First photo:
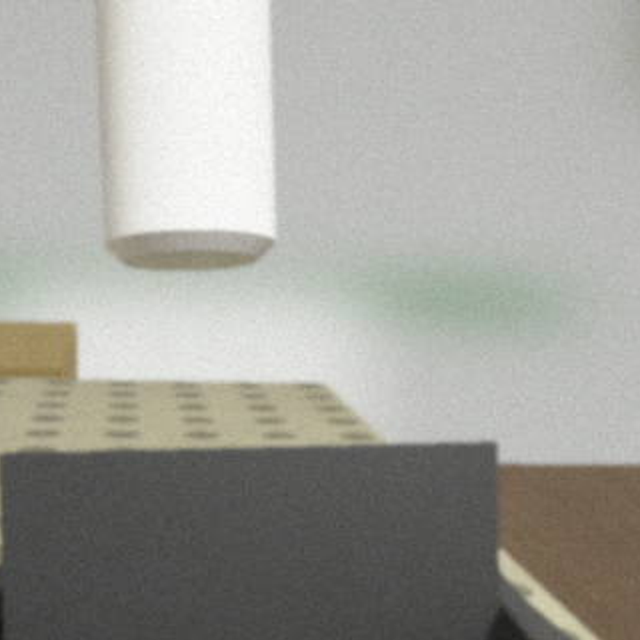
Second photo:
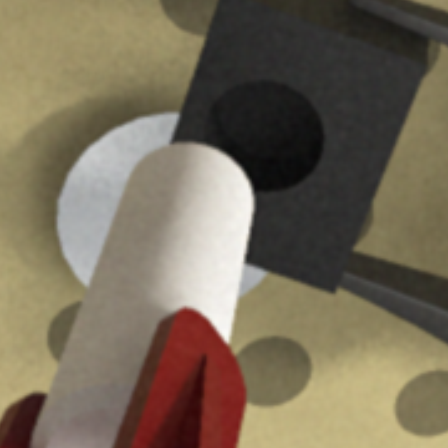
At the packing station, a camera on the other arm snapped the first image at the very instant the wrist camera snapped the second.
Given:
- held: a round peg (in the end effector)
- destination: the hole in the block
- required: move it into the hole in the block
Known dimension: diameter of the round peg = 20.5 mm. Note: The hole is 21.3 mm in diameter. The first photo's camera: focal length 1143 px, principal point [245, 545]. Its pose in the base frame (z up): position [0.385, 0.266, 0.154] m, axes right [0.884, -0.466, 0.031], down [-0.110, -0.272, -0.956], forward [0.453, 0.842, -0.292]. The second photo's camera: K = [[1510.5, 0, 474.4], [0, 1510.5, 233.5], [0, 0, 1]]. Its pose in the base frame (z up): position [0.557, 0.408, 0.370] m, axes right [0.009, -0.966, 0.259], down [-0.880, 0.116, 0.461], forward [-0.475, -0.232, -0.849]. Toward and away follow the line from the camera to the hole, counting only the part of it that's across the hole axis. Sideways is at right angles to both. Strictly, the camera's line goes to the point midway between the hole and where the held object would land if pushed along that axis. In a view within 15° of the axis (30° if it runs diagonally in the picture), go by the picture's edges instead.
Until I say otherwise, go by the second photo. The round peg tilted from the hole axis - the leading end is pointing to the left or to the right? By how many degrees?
Left, 2.4 degrees
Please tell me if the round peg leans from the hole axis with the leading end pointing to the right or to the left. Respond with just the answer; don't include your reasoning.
Left
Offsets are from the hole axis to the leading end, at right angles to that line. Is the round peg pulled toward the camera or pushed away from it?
pushed
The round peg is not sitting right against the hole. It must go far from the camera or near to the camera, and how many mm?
Near to the camera, by 4.5 mm.
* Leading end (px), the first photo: [190, 261]
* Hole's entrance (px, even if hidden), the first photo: [241, 453]
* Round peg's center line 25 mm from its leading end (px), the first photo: [183, 46]
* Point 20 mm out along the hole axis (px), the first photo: [236, 277]
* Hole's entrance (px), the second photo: [264, 137]
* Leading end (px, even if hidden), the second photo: [190, 196]
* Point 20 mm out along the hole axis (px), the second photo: [251, 181]
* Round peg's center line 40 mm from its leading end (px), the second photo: [157, 316]
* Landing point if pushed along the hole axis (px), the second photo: [210, 143]
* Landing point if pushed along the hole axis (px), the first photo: [196, 456]
